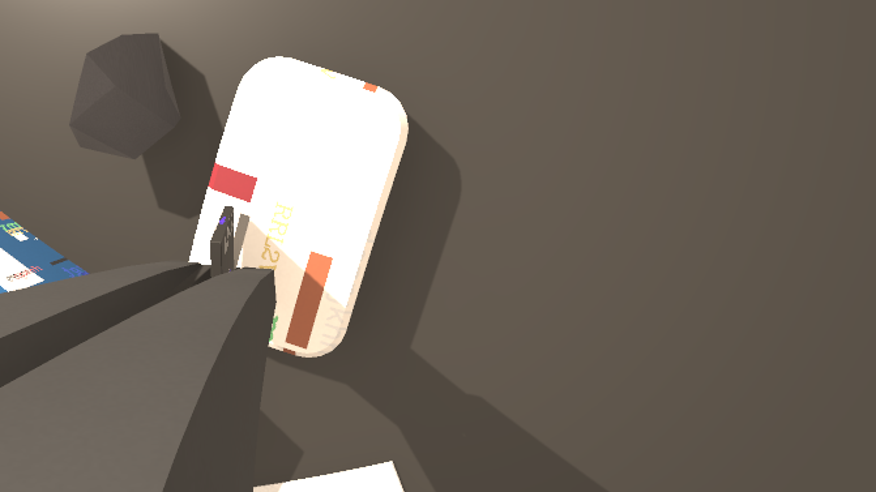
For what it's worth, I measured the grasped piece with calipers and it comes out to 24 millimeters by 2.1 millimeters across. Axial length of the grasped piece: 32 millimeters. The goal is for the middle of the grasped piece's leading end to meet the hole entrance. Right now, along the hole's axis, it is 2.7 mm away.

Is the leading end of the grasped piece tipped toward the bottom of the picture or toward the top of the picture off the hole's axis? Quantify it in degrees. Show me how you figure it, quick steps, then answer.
Leading end at (229, 256)
10 mm back along its center line: (226, 269)
If it were straight, that would be at (216, 265)
The difference has a component of 3.9 px toward the bottom of the picture
At about 4.48 px/mm, that's 3.9 / 4.48 = 0.9 mm
Its tail end leans asin(0.9 / 10) = 5° that way, so its leading end points toward the top of the picture
Answer: Up, 5°

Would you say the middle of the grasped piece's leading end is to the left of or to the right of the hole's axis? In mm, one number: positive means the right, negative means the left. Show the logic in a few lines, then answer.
Leading end at (229, 256), hole at (232, 262)
Gap along the axis ≈ 2.7 mm
Pushed straight in, it lands at (232, 254)
Its miss has a component of 0.8 px to the right
Scale that way ≈ 3.89 px/mm
Offset = 0.8 / 3.89 = 0.2 mm
Answer: 0.2

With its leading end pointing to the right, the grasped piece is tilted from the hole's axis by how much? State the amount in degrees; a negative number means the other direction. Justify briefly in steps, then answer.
Leading end at (229, 256)
10 mm back along its center line: (226, 269)
If it were straight, that would be at (216, 265)
The difference has a component of 9.3 px to the right
At about 4.24 px/mm, that's 9.3 / 4.24 = 2.2 mm
Its tail end leans asin(2.2 / 10) = 13° that way, so its leading end points to the left
Answer: -13

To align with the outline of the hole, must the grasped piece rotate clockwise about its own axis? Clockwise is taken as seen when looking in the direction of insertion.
Yes

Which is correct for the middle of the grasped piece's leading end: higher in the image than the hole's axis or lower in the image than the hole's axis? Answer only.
Higher

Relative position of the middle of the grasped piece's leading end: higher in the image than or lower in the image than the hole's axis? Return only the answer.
Higher

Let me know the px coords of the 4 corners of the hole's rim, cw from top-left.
(240, 212), (250, 216), (226, 310), (216, 306)

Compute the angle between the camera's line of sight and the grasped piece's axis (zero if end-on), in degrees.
17°

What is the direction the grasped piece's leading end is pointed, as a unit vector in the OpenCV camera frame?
[-0.32, -0.13, 0.94]
